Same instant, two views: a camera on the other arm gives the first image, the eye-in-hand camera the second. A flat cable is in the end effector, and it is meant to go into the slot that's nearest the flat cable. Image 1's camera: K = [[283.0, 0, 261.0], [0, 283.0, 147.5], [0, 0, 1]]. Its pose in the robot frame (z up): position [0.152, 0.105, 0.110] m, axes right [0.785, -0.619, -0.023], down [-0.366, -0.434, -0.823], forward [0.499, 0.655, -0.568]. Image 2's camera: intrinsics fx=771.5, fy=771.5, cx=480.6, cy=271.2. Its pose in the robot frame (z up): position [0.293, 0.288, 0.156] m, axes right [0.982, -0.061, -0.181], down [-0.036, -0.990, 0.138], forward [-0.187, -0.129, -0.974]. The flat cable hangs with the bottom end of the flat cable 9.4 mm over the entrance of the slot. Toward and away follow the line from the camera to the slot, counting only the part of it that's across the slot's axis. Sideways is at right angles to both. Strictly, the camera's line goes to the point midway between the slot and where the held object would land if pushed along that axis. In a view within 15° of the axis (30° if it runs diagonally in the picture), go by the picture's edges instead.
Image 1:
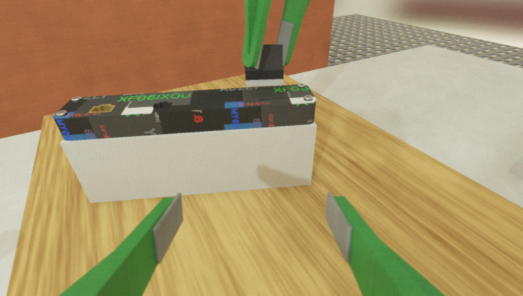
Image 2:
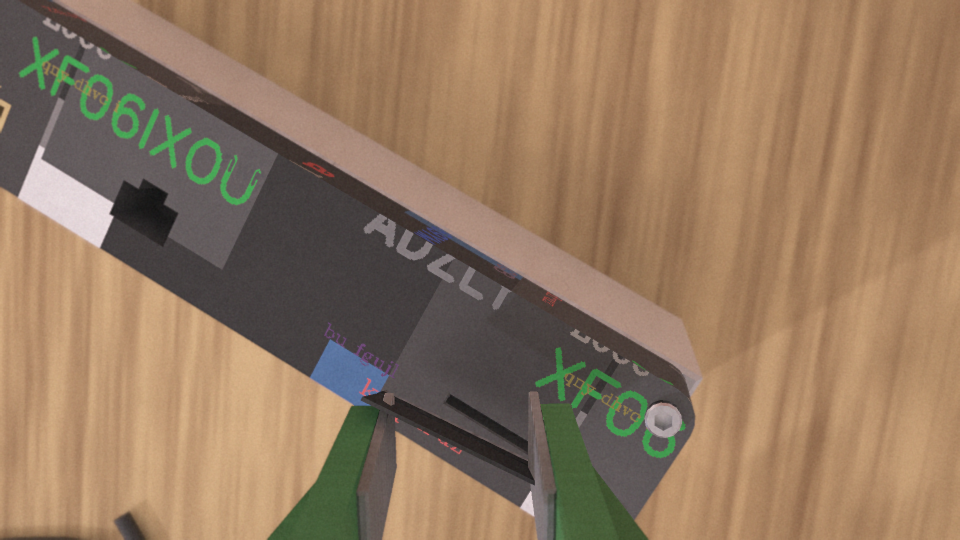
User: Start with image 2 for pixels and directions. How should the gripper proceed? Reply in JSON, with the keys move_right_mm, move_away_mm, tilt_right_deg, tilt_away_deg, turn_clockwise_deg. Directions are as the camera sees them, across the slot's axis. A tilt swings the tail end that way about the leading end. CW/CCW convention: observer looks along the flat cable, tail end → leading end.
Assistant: {"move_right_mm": 9.4, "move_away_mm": 0.8, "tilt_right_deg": -2, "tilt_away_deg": 18, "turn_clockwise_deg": 5}
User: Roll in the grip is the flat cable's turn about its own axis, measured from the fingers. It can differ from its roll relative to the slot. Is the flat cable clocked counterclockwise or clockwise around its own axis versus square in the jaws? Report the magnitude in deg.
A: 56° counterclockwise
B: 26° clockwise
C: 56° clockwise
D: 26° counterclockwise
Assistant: B
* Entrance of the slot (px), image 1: (278, 98)
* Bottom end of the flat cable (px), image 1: (264, 85)
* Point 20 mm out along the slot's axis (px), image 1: (279, 69)
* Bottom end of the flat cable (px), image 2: (455, 427)
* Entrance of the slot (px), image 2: (512, 438)
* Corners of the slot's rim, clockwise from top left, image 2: (449, 394), (582, 474), (576, 483), (445, 402)
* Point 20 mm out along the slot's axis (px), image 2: (494, 484)
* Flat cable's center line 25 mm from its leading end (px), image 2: (450, 441)
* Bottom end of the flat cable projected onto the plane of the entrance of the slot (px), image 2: (467, 409)
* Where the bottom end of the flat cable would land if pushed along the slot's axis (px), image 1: (265, 98)
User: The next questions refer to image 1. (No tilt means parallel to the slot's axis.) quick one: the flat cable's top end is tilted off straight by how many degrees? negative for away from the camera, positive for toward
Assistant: -19°
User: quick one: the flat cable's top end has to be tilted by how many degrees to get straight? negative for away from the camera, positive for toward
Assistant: +19°
